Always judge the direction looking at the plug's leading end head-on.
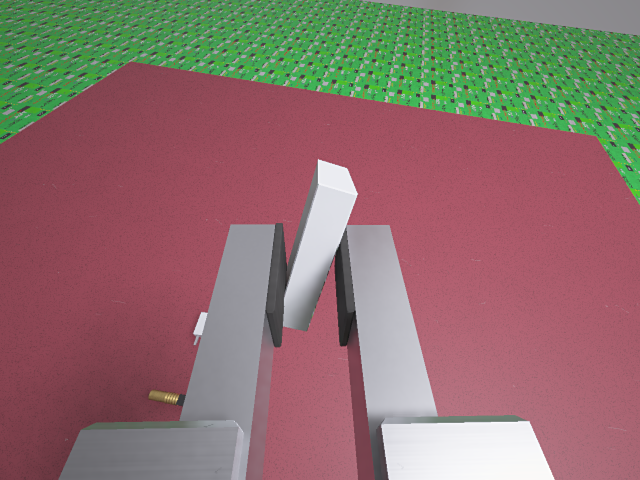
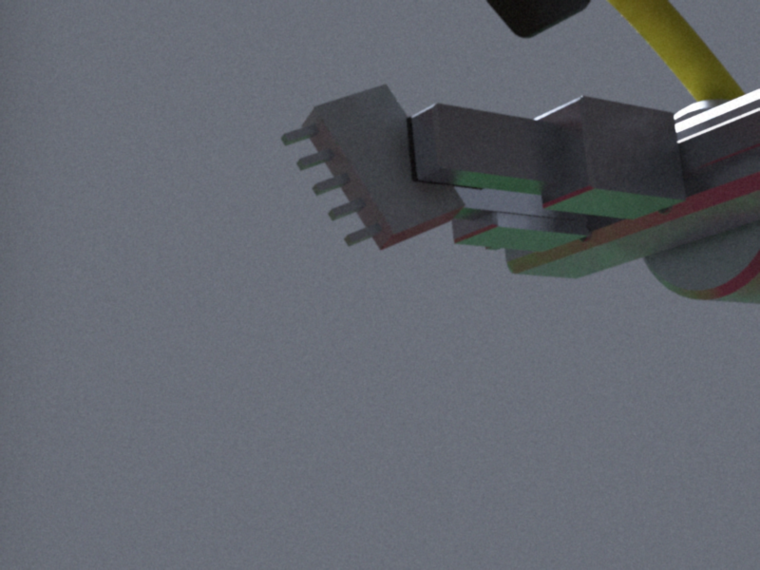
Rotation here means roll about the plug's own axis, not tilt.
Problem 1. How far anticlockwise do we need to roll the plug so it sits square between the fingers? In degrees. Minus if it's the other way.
-15.8
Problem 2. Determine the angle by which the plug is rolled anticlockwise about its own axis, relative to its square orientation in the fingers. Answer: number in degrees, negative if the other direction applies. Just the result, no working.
15.8
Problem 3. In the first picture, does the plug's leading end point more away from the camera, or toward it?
Away
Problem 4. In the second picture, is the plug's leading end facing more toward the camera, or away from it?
Toward
